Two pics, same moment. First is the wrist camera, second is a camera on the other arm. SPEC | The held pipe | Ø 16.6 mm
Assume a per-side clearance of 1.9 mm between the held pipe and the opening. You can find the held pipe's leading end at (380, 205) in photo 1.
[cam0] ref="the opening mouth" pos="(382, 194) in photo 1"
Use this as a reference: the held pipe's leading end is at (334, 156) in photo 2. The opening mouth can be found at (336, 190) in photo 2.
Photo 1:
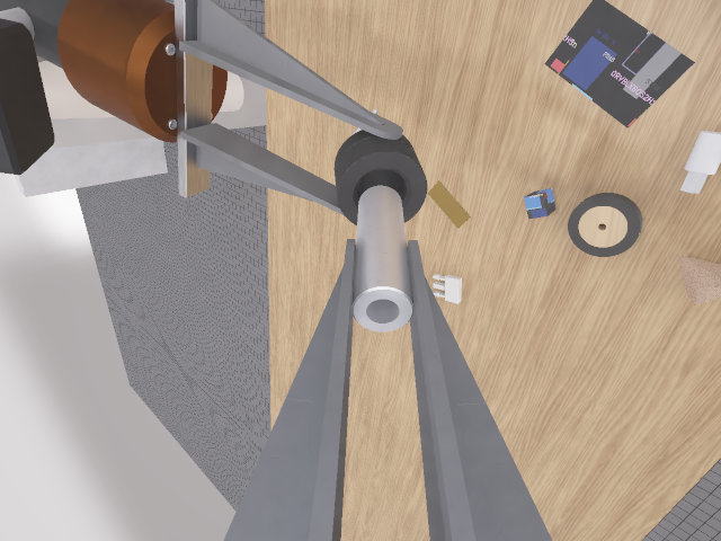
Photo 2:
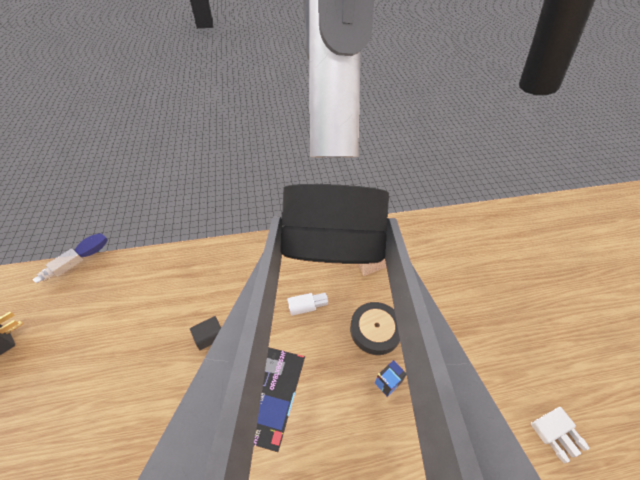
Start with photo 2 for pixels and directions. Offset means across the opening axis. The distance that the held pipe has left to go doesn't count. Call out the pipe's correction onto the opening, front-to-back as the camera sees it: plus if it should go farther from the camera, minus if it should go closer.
+3.1 mm
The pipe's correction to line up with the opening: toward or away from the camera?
Away
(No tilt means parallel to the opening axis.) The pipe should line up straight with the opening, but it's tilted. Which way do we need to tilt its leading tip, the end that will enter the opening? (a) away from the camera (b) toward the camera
b
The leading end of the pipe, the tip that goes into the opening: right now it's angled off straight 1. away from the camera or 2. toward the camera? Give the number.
1
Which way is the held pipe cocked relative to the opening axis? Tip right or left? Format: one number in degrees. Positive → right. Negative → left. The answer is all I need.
3
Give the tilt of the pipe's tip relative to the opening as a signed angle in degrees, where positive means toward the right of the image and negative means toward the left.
+3°
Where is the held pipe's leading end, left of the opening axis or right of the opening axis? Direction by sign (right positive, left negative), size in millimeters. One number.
-1.3
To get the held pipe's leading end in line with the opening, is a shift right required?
yes
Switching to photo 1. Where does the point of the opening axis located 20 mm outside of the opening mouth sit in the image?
(390, 223)
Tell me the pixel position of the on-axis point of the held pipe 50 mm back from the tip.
(382, 291)
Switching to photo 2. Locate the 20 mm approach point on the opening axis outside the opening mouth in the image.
(339, 132)
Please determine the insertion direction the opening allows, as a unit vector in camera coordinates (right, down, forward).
[-0.05, 1.00, 0.05]
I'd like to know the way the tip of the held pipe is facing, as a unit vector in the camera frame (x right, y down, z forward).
[0.00, 0.98, 0.19]
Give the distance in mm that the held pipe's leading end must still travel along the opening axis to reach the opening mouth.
11.0 mm
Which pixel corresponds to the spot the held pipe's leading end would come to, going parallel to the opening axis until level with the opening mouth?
(332, 189)
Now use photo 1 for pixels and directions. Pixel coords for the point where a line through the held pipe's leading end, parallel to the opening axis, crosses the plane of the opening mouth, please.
(376, 190)
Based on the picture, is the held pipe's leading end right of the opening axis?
no
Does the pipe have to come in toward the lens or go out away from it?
out
